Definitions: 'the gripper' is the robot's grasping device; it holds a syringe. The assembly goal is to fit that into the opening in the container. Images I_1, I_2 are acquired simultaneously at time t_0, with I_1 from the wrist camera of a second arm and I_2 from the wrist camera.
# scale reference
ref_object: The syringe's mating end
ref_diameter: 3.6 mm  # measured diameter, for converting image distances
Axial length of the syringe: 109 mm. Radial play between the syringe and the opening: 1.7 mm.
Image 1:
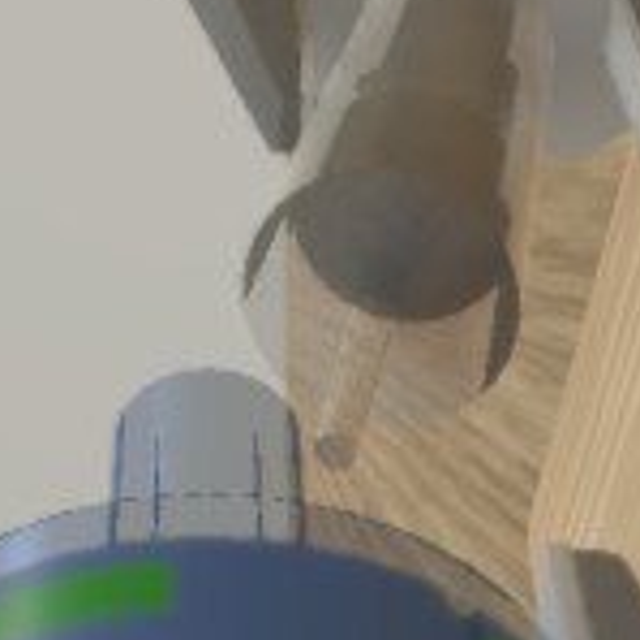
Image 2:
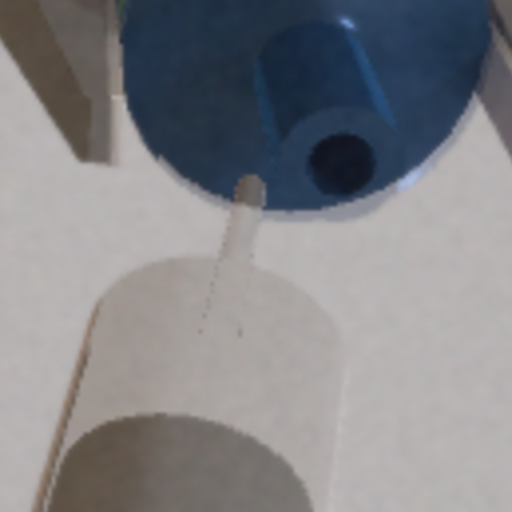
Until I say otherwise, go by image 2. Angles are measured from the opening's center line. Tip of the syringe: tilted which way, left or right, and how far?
16° to the right

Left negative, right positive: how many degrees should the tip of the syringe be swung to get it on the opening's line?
-16°

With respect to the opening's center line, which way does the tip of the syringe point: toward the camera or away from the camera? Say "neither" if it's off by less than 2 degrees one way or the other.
toward

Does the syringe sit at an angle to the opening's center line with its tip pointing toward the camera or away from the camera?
toward

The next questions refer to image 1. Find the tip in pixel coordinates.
(334, 452)

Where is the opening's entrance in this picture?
(207, 441)

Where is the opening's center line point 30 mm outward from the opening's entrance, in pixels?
(207, 190)

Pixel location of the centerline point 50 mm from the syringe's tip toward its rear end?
(414, 182)

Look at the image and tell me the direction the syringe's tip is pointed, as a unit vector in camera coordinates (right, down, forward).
[-0.22, 0.26, -0.94]

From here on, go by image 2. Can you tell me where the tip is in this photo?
(252, 186)

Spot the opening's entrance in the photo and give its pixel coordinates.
(341, 165)

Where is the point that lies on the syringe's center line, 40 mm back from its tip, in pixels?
(186, 491)

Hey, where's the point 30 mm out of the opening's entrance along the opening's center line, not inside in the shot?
(395, 326)

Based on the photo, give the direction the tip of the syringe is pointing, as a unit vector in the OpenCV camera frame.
[0.20, -0.61, 0.77]

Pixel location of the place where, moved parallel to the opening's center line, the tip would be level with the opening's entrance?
(250, 181)

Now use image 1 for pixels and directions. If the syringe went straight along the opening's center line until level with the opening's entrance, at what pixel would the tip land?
(335, 462)

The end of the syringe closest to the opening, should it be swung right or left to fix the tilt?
It should be swung right.

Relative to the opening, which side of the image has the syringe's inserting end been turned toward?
Left
